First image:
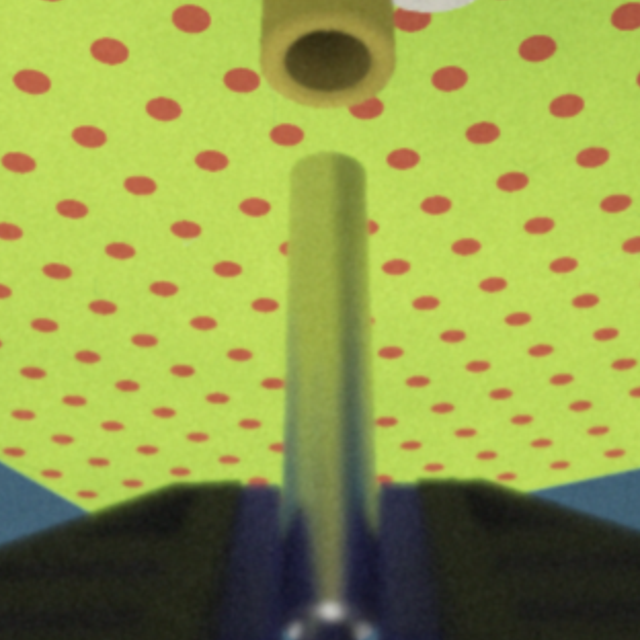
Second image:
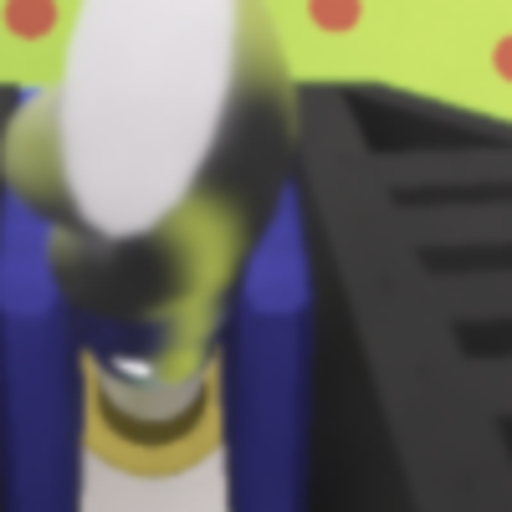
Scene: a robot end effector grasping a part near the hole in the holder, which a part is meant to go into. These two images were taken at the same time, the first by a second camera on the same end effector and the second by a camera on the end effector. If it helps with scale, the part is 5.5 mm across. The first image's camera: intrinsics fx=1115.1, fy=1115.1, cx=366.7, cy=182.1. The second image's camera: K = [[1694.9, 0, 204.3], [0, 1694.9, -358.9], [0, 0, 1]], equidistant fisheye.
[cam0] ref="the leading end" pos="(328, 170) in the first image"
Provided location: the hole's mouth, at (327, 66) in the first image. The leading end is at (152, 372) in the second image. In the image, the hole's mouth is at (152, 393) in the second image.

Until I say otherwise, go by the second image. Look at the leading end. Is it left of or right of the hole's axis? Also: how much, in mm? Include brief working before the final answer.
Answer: Leading end at (152, 372), hole at (152, 393)
Gap along the axis ≈ 9.8 mm
Pushed straight in, it lands at (152, 382)
Its miss has a component of 0.1 px right
Scale that way ≈ 16.48 px/mm
Offset = 0.1 / 16.48 = 0.0 mm
Final answer: 0.0 mm
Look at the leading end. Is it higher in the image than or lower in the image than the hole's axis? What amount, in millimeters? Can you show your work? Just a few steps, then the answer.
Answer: Leading end at (152, 372), hole at (152, 393)
Gap along the axis ≈ 9.8 mm
Pushed straight in, it lands at (152, 382)
Its miss has a component of 10.8 px up in the image
Scale that way ≈ 15.93 px/mm
Offset = 10.8 / 15.93 = 0.7 mm
Final answer: 0.7 mm higher
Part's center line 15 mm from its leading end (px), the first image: (328, 355)
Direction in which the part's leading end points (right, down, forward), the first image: [-0.03, -0.78, 0.63]
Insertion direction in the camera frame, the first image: [-0.03, -0.78, 0.63]
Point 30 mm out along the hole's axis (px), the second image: (151, 357)
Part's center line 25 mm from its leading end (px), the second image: (151, 332)
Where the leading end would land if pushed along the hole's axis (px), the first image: (327, 72)
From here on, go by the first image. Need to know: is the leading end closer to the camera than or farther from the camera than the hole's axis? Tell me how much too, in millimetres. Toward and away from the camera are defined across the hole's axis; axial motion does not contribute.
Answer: 0.7 mm farther
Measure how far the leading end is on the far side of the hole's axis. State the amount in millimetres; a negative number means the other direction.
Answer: 0.7
